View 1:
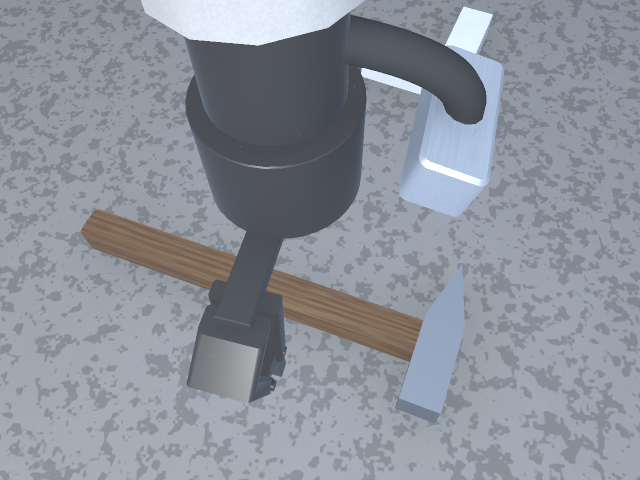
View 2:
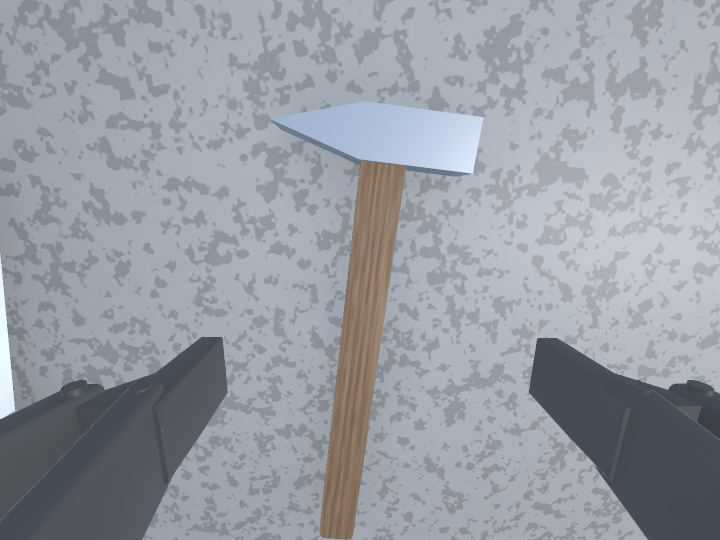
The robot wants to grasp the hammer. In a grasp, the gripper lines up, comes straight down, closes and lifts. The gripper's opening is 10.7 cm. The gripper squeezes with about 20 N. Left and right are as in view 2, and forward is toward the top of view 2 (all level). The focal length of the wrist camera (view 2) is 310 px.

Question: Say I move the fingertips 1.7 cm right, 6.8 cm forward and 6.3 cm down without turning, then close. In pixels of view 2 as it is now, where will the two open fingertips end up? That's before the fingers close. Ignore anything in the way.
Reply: (297, 173) and (511, 176)

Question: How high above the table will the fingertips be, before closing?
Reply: 0.8 cm

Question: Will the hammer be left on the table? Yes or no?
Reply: No
